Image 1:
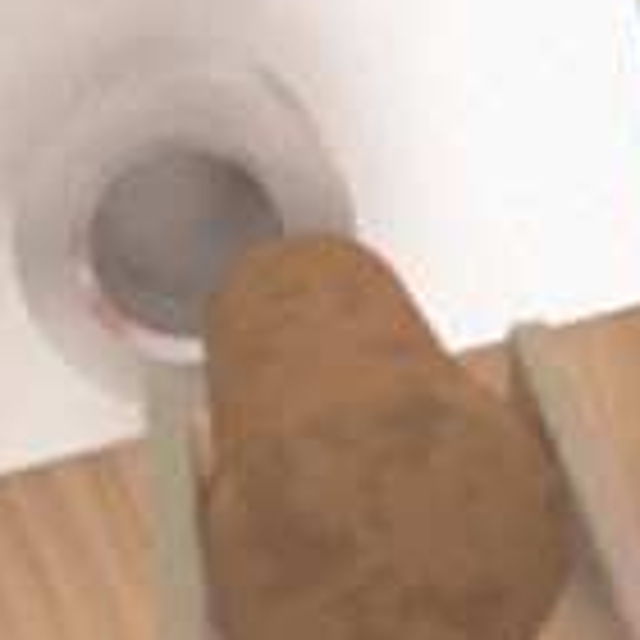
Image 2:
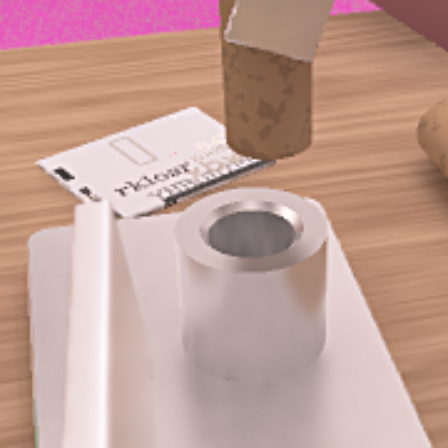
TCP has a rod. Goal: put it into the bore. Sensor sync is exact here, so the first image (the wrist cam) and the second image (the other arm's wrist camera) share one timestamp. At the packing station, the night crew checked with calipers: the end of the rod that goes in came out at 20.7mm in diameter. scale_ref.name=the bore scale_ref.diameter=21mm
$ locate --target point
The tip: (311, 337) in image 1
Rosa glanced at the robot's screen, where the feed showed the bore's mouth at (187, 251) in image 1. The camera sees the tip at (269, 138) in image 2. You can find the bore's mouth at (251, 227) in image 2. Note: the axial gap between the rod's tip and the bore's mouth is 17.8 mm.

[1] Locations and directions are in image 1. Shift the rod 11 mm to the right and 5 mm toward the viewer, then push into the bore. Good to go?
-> Not yet. That move goes the wrong way. Shift the rod 11 mm to the left and 5 mm toward the viewer. Then guide it straight in.
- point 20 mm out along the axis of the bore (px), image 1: (187, 307)
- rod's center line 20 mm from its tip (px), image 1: (337, 412)
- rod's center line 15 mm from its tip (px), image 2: (267, 81)
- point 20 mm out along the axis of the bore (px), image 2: (249, 154)
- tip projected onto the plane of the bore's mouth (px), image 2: (270, 202)
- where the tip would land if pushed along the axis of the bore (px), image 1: (296, 284)
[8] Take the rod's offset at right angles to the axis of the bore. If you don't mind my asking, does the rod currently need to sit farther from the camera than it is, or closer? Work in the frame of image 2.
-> closer
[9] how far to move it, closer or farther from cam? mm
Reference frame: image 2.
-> closer, 11 mm
